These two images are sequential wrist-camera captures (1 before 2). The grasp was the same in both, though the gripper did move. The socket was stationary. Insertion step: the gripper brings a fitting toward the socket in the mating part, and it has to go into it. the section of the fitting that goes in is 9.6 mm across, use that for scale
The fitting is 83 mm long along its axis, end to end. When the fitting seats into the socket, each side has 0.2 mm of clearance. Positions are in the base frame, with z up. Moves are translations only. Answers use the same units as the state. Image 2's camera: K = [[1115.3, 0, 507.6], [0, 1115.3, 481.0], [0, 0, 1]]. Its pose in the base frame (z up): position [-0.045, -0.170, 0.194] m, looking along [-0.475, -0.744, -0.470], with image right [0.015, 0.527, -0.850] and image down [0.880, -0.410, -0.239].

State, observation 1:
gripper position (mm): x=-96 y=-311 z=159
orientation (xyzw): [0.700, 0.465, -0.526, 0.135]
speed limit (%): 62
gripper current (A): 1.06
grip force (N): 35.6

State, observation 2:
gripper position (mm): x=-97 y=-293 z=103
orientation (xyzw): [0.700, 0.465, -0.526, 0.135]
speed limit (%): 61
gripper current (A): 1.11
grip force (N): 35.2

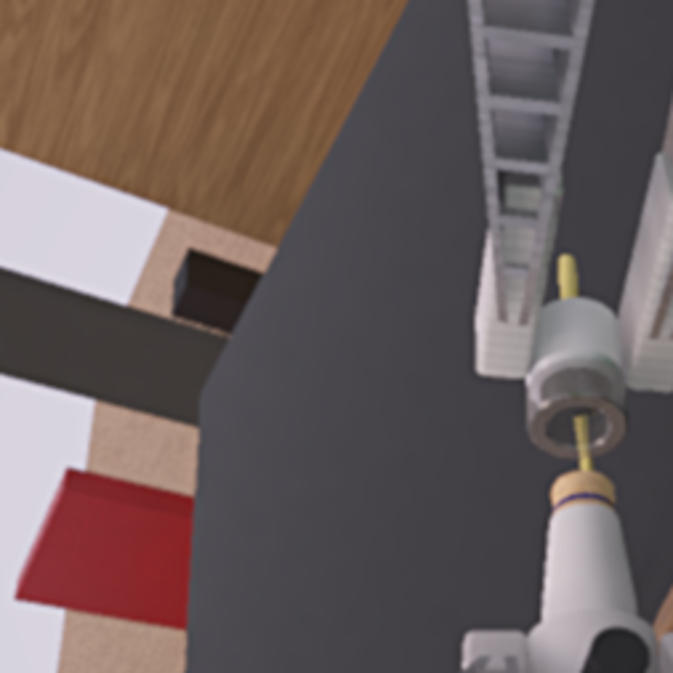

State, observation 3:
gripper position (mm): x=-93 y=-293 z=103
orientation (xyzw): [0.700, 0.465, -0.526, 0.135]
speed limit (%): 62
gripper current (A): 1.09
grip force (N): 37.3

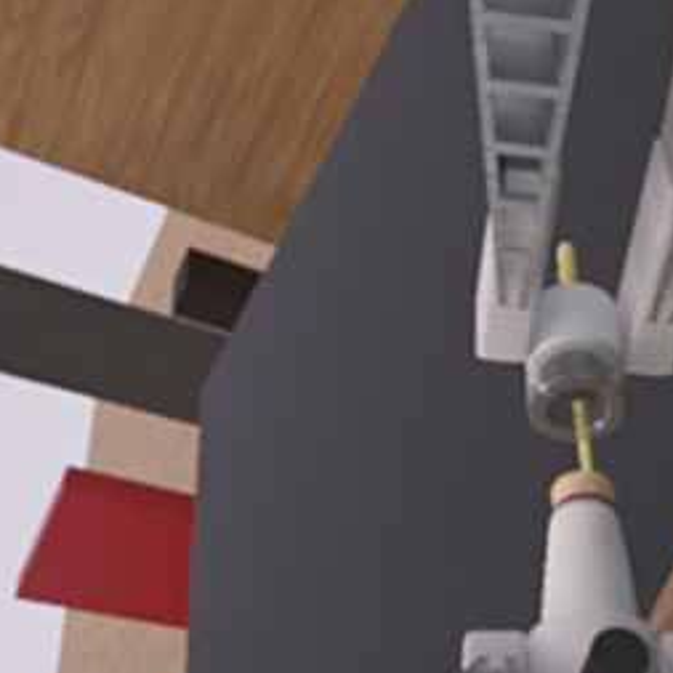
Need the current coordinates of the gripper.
x=-93 y=-293 z=103
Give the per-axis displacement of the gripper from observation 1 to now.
x=3 y=18 z=-56
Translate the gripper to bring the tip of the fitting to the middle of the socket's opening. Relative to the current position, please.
x=-15 y=0 z=0
